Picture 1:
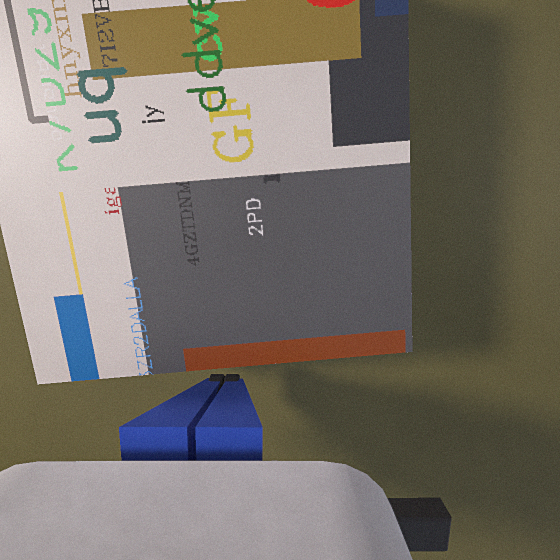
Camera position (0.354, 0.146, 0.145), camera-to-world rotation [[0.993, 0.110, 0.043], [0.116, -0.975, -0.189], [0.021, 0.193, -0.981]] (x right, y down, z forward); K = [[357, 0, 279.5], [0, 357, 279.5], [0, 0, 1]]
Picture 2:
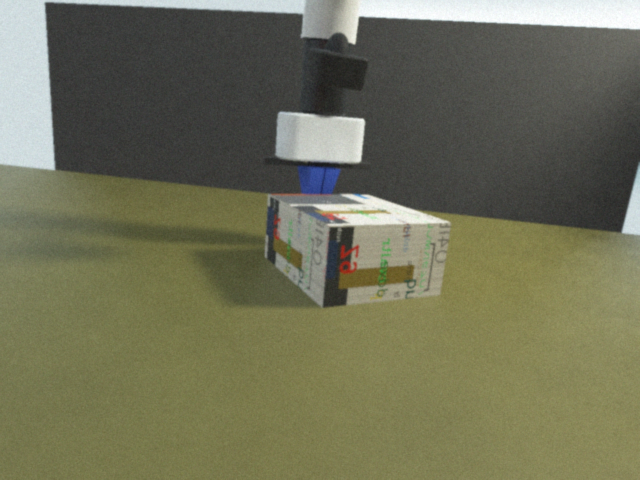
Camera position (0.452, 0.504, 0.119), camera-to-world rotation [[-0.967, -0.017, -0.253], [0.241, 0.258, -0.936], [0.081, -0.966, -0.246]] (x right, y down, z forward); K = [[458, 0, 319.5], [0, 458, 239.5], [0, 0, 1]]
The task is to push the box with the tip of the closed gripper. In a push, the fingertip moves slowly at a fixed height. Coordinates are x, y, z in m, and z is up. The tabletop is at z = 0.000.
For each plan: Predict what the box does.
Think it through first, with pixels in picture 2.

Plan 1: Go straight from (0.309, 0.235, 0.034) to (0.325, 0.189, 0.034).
Center of mass: (348, 241)
Path: (418, 261) to (372, 243)
The line of the push goes through the center of mass.
That leaves almost no lever to turn it.
Answer: It slides along with almost no turn.
